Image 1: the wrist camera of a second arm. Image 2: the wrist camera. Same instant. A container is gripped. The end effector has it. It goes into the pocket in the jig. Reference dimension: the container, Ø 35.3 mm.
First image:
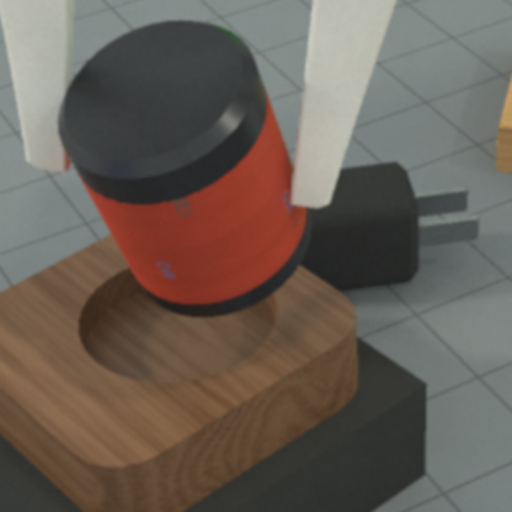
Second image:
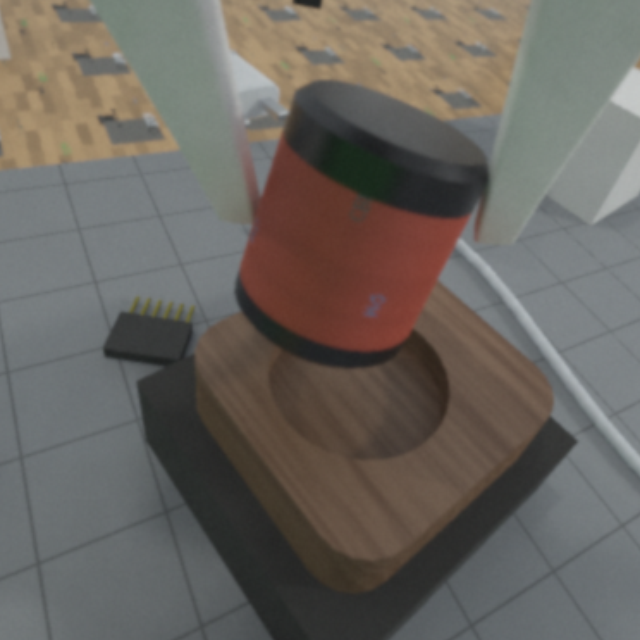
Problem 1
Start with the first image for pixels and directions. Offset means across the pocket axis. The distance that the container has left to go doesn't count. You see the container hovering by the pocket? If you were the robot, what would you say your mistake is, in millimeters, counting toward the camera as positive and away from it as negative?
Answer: +3 mm

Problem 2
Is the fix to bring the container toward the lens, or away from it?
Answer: Away from the lens, 3 mm.

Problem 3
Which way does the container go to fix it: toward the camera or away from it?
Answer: Away from the camera, 3 mm.

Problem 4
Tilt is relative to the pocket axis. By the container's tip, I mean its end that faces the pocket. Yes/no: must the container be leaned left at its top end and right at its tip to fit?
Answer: no

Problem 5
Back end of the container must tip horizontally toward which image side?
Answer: Right

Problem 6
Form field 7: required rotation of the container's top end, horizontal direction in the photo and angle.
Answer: Right, 13°

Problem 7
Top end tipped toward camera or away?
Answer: toward

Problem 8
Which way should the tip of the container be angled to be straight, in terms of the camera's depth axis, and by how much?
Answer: Toward the camera, 11°

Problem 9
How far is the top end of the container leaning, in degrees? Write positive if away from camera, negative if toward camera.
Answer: -11°

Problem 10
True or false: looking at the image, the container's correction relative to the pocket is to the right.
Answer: False
